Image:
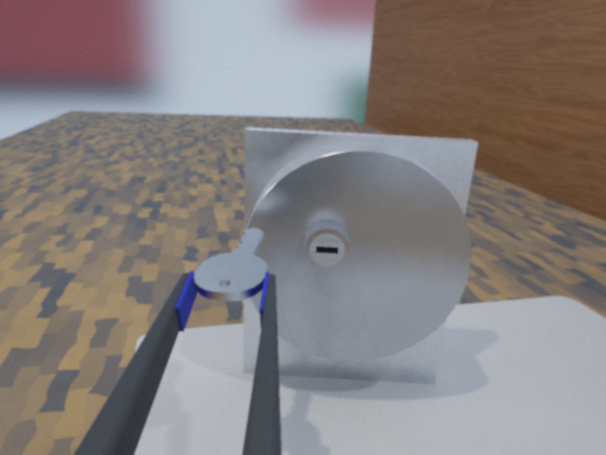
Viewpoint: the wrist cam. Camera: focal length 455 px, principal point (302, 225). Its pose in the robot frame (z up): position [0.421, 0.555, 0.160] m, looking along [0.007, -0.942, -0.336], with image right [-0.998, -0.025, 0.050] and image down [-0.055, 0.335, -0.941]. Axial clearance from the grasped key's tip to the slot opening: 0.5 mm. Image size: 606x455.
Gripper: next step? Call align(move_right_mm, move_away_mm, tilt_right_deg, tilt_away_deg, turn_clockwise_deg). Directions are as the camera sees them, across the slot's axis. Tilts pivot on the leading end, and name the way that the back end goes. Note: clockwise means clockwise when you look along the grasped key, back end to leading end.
align(31.2, 4.7, 6, -9, 3)
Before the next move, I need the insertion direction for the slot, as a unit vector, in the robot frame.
[0.00, -1.00, 0.00]
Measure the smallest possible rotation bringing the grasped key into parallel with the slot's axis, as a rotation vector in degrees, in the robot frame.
[9, 0, 7]
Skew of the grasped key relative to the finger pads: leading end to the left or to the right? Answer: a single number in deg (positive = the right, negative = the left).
+7
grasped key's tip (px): (255, 230)
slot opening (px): (327, 250)
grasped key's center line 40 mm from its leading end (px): (226, 285)
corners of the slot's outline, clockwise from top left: (316, 246), (338, 247), (337, 253), (315, 252)
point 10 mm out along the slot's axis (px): (327, 259)
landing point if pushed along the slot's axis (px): (255, 230)
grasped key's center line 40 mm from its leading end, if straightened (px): (240, 271)
